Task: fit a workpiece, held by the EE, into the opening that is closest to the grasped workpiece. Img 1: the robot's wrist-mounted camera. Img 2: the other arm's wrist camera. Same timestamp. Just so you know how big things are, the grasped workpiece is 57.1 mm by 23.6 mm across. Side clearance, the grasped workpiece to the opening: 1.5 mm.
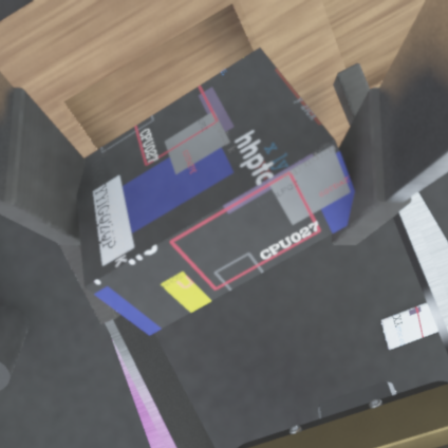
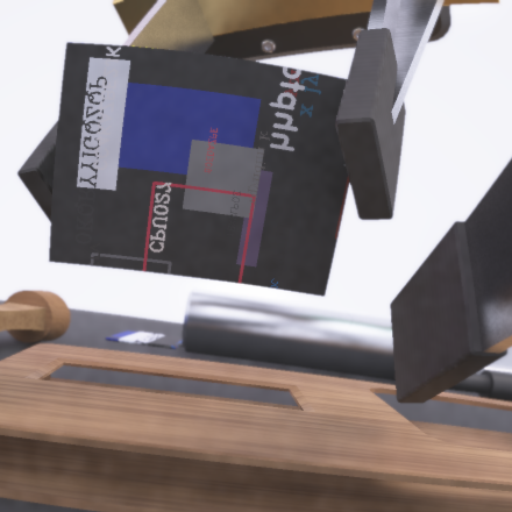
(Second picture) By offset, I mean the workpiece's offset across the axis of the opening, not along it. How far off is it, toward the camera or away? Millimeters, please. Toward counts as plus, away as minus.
+7.7 mm
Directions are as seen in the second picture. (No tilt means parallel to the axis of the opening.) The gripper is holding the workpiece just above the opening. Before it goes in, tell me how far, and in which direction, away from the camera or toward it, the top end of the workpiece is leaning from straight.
17 degrees, toward the camera
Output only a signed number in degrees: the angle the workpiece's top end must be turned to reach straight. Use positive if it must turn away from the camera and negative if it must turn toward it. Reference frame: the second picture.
17
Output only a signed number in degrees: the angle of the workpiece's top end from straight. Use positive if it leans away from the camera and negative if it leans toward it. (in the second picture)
-17
